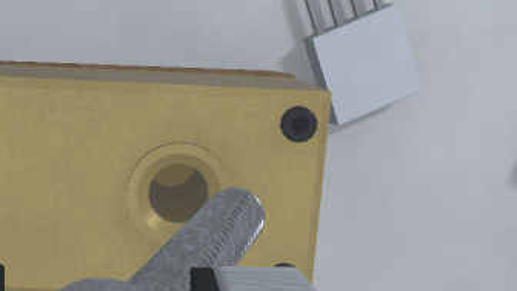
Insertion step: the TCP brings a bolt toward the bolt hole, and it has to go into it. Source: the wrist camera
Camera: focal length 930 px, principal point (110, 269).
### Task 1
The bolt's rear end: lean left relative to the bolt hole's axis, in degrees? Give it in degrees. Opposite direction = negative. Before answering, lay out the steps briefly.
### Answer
Tip at (236, 215)
30 mm back along its center line: (183, 276)
If it were straight, that would be at (260, 260)
The difference has a component of 74.7 px left
At about 7.53 px/mm, that's 74.7 / 7.53 = 9.9 mm
Its rear end leans asin(9.9 / 30) = 19° that way, so its tip points right
So: +19
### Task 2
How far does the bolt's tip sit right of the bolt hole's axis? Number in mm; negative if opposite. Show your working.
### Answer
Tip at (236, 215), bolt hole at (179, 195)
Gap along the axis ≈ 8.3 mm
Pushed straight in, it lands at (231, 205)
Its miss has a component of 52.4 px right
Scale that way ≈ 5.85 px/mm
Offset = 52.4 / 5.85 = 9.0 mm
So: +9.0
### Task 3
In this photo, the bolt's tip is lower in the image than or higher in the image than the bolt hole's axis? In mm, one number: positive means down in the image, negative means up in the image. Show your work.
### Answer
Tip at (236, 215), bolt hole at (179, 195)
Gap along the axis ≈ 8.3 mm
Pushed straight in, it lands at (231, 205)
Its miss has a component of 9.6 px down in the image
Scale that way ≈ 5.76 px/mm
Offset = 9.6 / 5.76 = 1.7 mm
So: +1.7
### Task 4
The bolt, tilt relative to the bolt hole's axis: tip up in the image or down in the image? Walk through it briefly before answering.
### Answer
Tip at (236, 215)
30 mm back along its center line: (183, 276)
If it were straight, that would be at (260, 260)
The difference has a component of 19.4 px down in the image
At about 7.27 px/mm, that's 19.4 / 7.27 = 2.7 mm
Its rear end leans asin(2.7 / 30) = 5° that way, so its tip points up in the image
So: Up
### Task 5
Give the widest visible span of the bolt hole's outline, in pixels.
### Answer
61
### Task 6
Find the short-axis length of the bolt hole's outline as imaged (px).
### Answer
59
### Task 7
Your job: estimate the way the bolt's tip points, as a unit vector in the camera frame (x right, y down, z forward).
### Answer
[0.36, -0.32, 0.88]
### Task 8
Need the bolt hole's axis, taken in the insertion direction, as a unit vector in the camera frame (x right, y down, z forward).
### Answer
[0.03, -0.26, 0.97]
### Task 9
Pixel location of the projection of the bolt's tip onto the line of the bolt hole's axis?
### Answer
(181, 205)
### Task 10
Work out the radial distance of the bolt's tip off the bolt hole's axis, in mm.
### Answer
9.1
